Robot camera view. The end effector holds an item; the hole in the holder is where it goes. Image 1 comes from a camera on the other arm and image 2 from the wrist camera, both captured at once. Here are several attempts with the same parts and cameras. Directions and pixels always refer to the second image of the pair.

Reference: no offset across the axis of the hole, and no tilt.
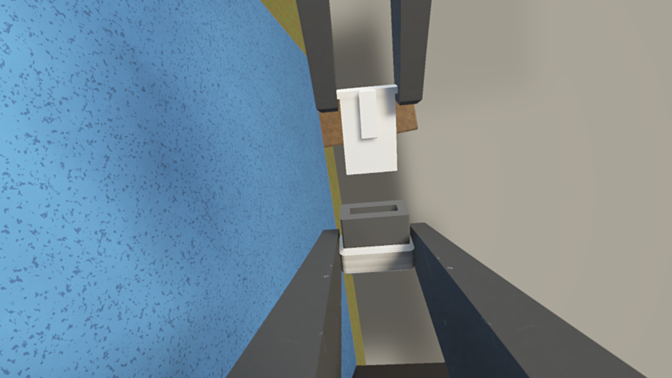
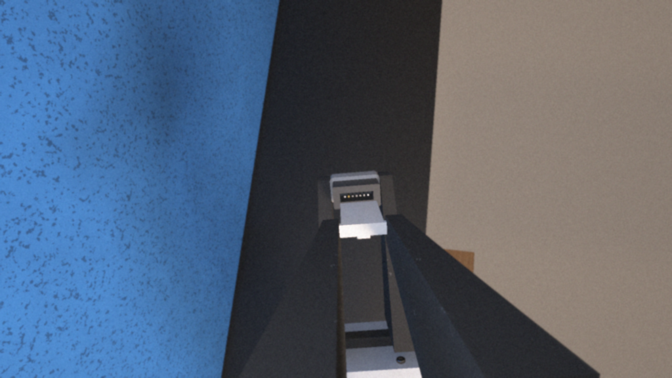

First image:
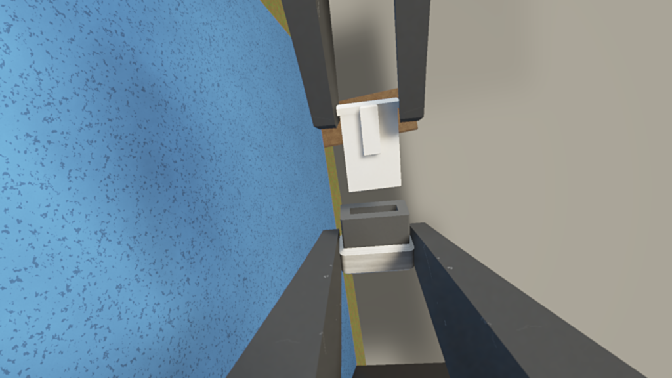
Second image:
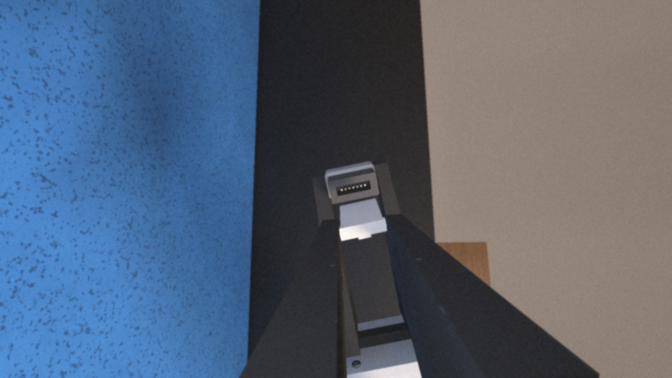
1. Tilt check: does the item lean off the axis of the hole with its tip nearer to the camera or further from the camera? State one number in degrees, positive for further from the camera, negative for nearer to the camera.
-1

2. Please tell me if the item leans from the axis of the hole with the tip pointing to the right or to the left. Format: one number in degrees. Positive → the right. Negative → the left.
2

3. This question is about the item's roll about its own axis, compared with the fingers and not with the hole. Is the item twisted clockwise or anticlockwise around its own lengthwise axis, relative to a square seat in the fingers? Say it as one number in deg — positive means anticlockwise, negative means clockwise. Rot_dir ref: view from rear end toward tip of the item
9

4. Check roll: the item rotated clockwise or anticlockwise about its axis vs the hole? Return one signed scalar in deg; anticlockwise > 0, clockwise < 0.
1

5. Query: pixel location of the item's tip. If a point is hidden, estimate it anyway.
[358, 206]

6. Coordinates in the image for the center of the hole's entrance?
[353, 188]
